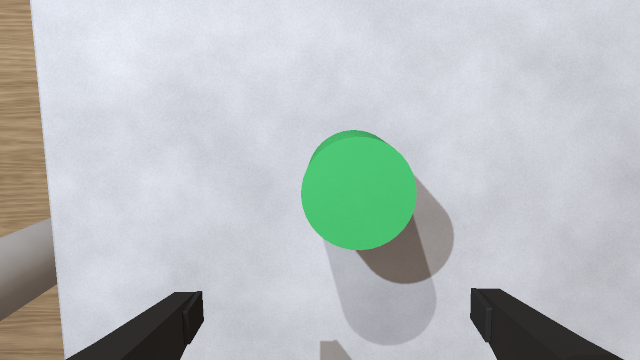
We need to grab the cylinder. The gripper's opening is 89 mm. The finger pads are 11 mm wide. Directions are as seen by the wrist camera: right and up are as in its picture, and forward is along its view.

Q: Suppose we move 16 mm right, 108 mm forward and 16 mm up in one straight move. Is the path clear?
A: No.

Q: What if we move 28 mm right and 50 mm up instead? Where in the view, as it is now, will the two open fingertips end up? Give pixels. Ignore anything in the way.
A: (286, 156) and (554, 151)
